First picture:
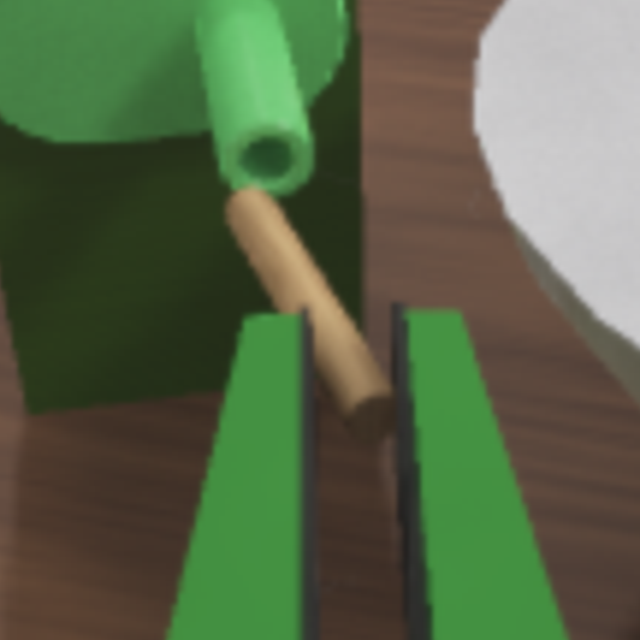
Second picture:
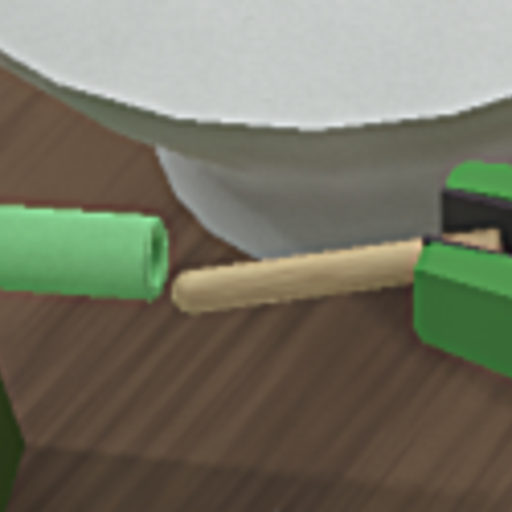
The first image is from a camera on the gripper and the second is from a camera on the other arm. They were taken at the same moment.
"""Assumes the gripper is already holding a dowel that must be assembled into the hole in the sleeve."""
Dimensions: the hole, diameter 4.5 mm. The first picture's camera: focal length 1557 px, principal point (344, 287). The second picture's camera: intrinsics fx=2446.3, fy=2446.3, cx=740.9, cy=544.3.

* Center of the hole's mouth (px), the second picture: (157, 259)
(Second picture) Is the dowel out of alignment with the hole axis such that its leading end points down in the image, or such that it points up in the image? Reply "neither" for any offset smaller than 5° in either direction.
Down
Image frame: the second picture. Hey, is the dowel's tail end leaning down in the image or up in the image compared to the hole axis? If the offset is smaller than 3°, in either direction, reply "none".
Up
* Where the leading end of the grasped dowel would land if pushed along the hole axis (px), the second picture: (157, 293)
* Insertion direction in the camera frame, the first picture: [-0.16, -0.62, 0.77]
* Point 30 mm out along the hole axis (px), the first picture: (320, 403)
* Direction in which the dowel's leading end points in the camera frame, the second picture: [-0.99, 0.13, 0.02]
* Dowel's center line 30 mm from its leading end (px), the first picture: (363, 397)
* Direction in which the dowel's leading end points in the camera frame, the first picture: [-0.32, -0.50, 0.81]
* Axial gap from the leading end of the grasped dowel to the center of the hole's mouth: 1.5 mm
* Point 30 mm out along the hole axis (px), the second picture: (462, 280)
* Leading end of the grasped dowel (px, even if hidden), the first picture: (244, 201)
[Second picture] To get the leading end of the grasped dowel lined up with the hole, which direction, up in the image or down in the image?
Up
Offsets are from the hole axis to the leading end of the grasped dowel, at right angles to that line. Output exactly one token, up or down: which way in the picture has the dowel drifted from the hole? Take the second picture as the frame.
down
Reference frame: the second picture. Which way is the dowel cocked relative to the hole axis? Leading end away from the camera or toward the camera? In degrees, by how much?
Toward, 1°
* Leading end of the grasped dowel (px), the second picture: (172, 294)
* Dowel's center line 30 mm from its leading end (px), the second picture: (474, 253)
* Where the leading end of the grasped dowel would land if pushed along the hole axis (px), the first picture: (242, 190)
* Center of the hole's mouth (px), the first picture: (267, 163)
